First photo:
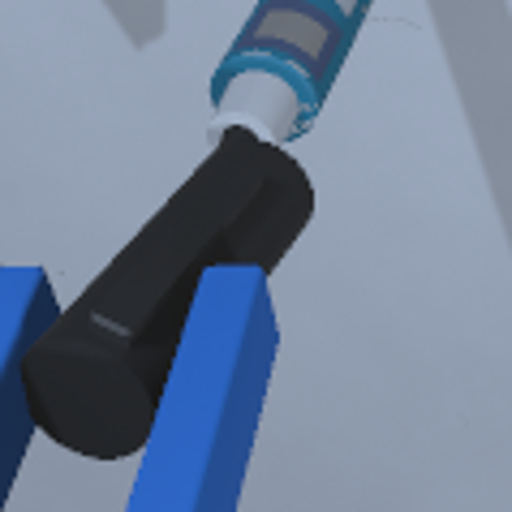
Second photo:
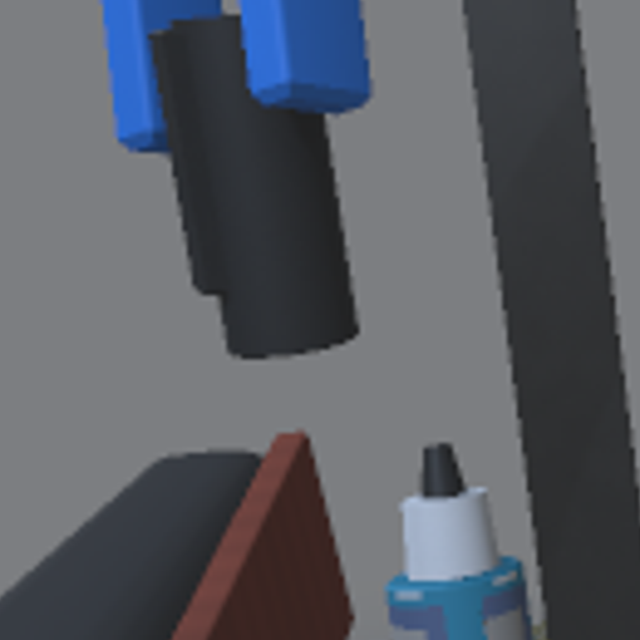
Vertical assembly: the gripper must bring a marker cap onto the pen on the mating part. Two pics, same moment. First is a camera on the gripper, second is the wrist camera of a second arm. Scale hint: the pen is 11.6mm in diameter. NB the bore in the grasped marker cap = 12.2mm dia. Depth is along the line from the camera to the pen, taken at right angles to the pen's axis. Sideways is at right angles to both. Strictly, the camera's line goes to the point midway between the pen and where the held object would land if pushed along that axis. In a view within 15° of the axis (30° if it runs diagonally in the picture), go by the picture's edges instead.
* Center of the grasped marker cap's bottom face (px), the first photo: [259, 188]
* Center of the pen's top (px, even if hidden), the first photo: [225, 168]
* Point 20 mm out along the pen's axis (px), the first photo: [171, 265]
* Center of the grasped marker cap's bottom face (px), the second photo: [294, 343]
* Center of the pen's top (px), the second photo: [437, 445]
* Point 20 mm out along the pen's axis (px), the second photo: [416, 290]
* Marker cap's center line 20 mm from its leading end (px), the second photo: [268, 184]
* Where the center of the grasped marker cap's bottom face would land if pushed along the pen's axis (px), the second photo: [311, 463]
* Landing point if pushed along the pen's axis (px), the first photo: [295, 118]

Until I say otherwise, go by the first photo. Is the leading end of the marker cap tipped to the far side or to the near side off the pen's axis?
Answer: Far side

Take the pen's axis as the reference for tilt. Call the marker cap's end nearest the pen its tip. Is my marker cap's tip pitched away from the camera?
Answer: Yes.

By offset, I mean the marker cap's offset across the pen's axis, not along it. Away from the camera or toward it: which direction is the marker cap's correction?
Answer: Away from the camera.
